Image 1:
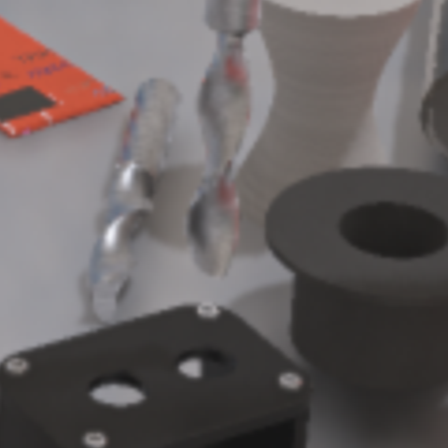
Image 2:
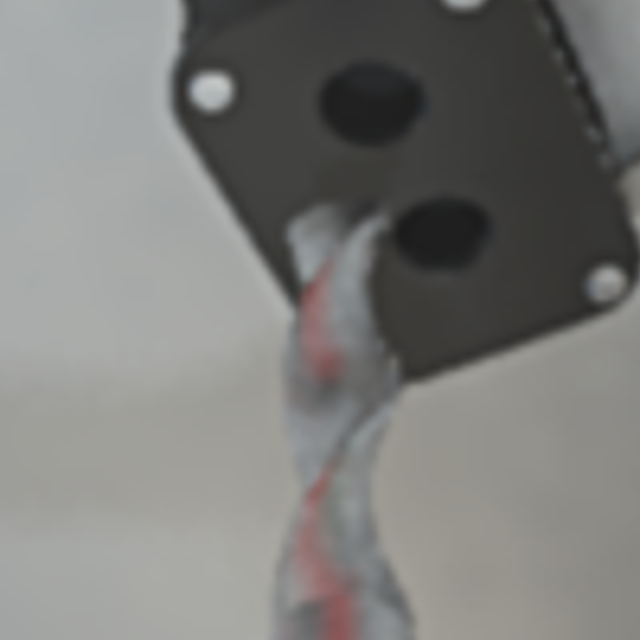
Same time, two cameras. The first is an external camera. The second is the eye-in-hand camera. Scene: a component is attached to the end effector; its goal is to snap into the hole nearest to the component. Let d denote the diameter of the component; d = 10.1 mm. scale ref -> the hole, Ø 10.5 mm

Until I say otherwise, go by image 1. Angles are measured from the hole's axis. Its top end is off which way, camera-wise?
Away from the camera.

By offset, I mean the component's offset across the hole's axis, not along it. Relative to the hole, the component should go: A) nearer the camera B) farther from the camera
A

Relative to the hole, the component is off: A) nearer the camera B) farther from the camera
B
